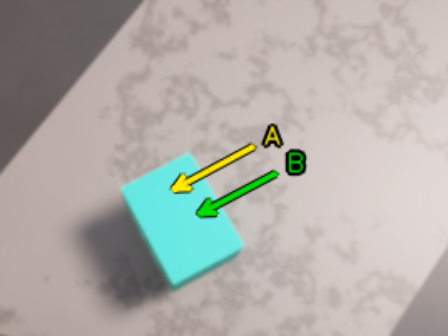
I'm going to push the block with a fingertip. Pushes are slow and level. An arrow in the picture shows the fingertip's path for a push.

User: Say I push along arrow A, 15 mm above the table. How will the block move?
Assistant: It slides, and turns counterclockwise by about 35° (seen from above).
